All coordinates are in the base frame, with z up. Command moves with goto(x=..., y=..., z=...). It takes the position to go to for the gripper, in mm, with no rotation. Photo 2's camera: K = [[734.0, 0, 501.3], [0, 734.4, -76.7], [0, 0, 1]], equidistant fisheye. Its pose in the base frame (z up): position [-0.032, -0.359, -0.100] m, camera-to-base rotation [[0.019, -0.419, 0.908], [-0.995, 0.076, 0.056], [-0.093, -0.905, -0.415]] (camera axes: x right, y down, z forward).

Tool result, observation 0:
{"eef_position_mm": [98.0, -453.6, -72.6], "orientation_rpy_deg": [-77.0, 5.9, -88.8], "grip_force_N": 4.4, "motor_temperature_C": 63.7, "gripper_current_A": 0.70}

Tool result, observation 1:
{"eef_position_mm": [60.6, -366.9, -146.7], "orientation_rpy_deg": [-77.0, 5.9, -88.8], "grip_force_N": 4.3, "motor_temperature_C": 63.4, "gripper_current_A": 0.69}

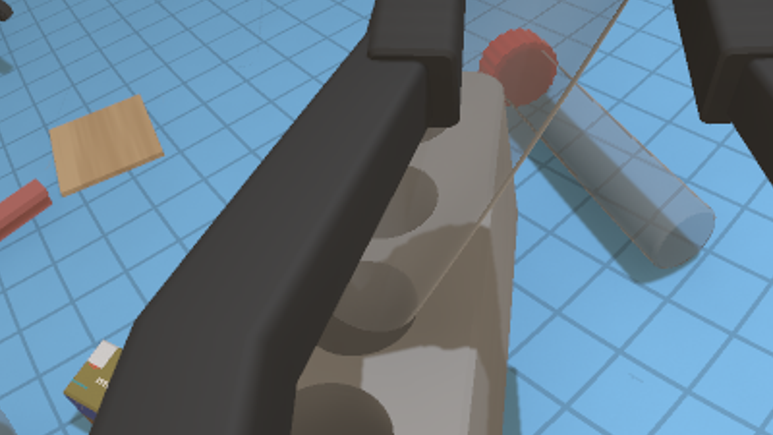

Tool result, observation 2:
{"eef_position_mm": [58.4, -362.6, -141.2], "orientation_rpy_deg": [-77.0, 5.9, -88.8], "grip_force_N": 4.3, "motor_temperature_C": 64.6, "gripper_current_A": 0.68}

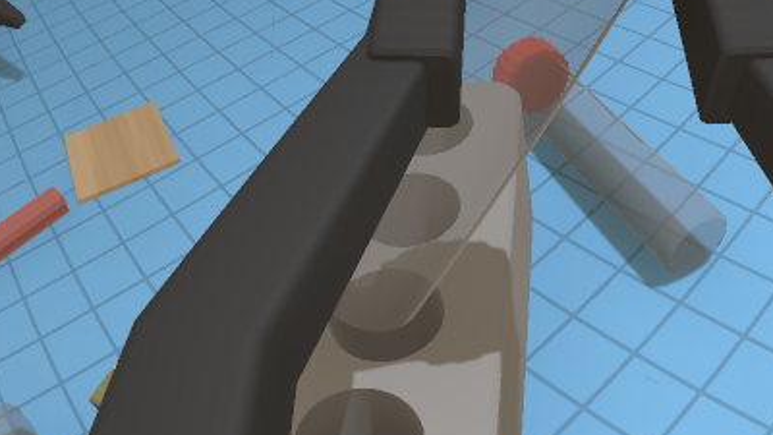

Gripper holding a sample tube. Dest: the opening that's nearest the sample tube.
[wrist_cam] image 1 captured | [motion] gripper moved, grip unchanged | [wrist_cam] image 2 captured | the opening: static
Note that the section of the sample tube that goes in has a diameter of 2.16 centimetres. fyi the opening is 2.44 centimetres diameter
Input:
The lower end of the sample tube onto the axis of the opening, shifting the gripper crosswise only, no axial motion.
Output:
goto(x=63.1, y=-362.8, z=-141.2)
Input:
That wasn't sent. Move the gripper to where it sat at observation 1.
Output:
goto(x=60.6, y=-366.9, z=-146.7)
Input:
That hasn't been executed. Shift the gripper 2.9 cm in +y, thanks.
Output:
goto(x=58.4, y=-333.6, z=-141.2)
